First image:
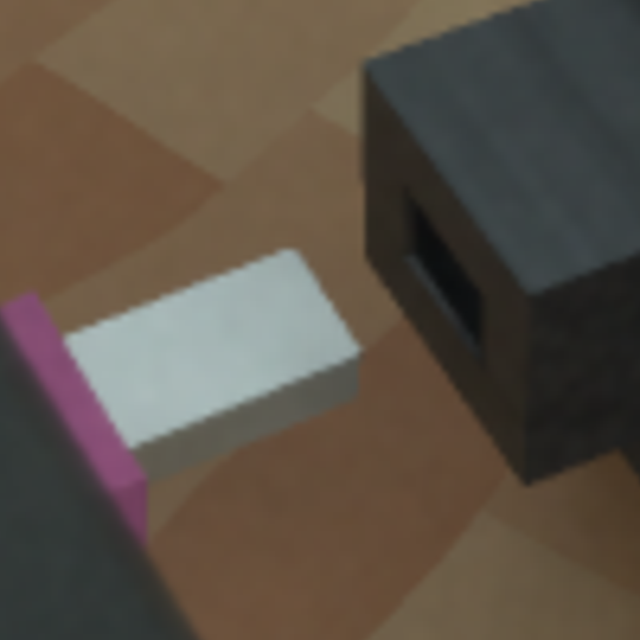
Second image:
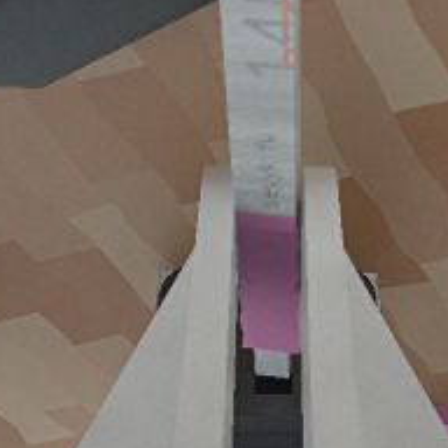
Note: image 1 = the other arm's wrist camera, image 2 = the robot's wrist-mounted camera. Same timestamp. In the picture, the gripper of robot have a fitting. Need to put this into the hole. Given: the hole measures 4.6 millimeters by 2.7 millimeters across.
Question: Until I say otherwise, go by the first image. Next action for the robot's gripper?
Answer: Roll the fitting 7° counterclockwise, as seen from its back end. Then push it straight in.
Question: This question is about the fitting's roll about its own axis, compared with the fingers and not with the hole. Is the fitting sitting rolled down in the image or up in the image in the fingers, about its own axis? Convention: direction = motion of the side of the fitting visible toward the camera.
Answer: Down
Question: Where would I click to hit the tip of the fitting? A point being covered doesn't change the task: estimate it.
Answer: (326, 322)
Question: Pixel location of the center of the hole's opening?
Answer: (442, 275)
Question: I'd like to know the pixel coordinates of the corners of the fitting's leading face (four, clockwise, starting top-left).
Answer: (294, 246), (362, 352), (359, 397), (292, 292)
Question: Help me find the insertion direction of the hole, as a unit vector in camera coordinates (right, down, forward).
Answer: [0.85, -0.35, 0.39]
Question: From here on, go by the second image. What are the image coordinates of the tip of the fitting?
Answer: (273, 367)
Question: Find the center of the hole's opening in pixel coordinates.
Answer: (274, 382)
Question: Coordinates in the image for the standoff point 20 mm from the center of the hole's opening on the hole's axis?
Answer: (275, 296)
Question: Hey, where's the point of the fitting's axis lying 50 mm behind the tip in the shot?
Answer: (264, 99)
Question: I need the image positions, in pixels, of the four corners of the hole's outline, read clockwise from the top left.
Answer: (256, 371), (291, 371), (292, 393), (255, 393)
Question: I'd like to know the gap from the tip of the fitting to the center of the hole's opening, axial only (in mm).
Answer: 3.7 mm
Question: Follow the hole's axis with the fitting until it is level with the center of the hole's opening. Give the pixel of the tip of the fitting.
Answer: (273, 382)
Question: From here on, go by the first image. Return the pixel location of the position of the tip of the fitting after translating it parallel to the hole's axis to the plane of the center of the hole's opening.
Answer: (443, 277)
